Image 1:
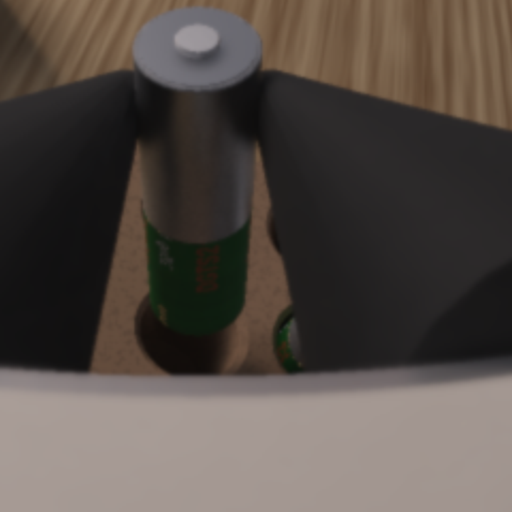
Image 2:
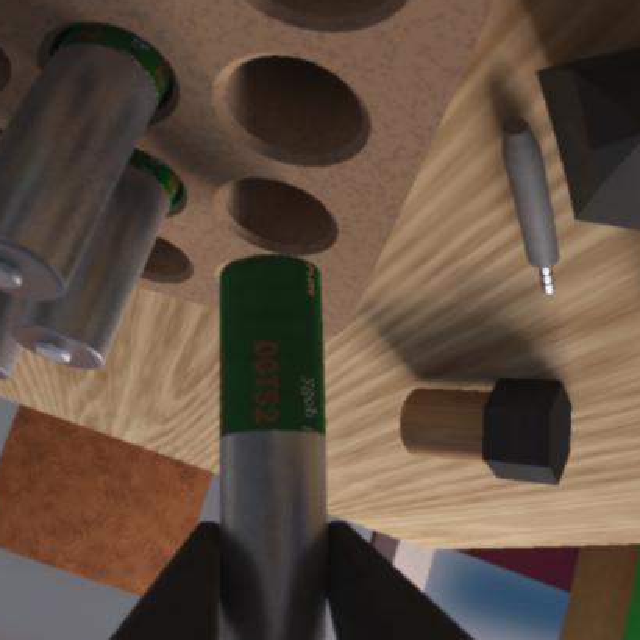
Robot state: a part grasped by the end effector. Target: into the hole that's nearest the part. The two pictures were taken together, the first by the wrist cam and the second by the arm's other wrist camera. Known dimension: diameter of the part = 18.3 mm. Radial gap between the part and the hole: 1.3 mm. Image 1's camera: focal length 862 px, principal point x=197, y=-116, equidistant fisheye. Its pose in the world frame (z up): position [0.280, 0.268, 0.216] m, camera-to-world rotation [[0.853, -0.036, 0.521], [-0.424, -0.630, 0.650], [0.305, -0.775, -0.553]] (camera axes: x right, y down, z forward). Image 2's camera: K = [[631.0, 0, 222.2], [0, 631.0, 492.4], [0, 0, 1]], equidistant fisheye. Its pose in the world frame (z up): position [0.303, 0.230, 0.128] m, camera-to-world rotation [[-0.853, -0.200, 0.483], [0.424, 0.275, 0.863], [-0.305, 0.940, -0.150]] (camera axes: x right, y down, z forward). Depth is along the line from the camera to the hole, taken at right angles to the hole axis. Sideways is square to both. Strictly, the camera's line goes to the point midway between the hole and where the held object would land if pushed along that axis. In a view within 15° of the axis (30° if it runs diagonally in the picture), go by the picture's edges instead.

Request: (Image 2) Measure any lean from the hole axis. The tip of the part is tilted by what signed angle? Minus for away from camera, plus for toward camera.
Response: +4°

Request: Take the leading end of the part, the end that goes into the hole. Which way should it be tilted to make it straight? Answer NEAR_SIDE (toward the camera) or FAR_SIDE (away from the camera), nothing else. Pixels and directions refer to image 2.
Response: FAR_SIDE

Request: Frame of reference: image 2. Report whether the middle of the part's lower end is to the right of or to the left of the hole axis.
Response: Right

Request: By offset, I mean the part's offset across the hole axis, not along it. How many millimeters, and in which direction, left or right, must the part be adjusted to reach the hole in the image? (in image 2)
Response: 2.4 mm, left

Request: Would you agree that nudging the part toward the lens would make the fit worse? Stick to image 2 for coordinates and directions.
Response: No

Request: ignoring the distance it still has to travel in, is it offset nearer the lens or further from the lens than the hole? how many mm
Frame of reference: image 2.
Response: further from the lens, 2.7 mm
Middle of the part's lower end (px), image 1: x=197, y=296
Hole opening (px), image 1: x=192, y=331
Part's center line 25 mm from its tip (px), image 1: x=197, y=219
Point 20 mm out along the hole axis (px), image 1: x=225, y=288
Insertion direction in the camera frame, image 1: [-0.31, 0.78, 0.55]
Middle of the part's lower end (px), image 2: x=270, y=273
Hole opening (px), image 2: x=275, y=219
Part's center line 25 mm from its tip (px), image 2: x=272, y=407
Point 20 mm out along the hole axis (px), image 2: x=243, y=309
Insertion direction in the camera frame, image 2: [0.31, -0.94, 0.15]
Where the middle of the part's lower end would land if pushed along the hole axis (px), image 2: x=284, y=230
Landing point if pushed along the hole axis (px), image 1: x=182, y=317

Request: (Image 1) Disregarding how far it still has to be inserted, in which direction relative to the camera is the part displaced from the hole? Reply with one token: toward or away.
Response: away
